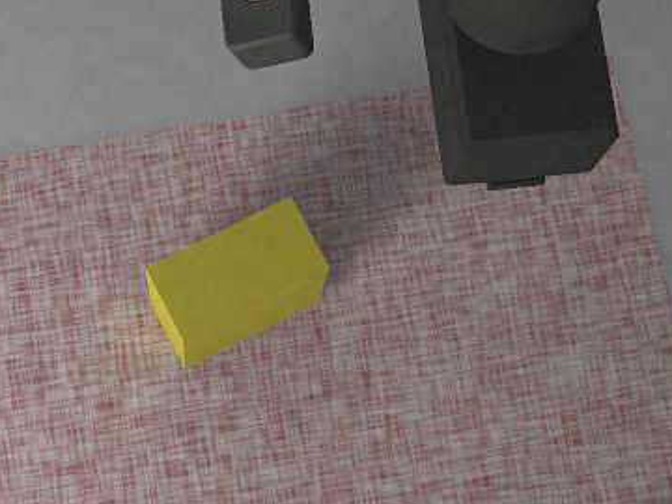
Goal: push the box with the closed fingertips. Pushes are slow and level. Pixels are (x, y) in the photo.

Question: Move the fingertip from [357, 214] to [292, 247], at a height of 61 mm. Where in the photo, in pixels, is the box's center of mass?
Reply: [236, 286]

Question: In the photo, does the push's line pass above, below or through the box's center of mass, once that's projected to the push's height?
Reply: Through it

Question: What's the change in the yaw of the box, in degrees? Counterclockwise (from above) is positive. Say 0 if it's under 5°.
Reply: 0
